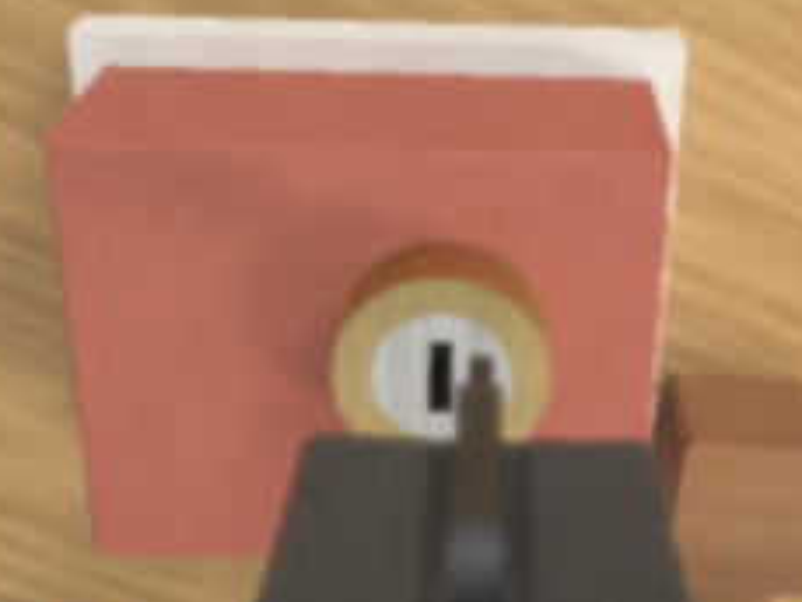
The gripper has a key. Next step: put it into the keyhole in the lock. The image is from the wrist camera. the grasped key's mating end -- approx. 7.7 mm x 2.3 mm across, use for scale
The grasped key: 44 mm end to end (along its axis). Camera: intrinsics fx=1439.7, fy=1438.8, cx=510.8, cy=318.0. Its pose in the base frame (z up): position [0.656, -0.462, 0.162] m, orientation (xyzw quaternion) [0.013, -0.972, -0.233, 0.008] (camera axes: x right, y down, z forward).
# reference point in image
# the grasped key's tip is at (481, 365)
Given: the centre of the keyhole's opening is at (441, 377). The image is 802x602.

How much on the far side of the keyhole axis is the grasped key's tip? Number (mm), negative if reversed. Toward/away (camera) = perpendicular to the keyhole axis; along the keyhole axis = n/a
-6
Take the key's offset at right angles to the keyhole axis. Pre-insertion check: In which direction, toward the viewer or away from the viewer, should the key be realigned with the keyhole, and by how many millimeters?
Away from the viewer, 6 mm
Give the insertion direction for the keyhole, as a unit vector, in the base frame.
[0.00, 0.00, -1.00]
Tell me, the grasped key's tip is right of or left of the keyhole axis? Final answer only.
right
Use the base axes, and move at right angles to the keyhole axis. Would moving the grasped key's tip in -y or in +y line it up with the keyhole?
+y
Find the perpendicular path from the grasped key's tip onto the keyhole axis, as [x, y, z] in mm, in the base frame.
[3.9, 5.7, 0.0]
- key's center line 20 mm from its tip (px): (478, 489)
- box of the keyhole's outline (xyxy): [428, 341, 454, 413]
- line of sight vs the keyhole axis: 29°
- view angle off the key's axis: 29°
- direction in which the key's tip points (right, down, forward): [-0.01, -0.45, 0.89]
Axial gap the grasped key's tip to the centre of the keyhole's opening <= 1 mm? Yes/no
no
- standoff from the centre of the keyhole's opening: 8 mm
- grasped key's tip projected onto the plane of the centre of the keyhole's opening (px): (482, 326)
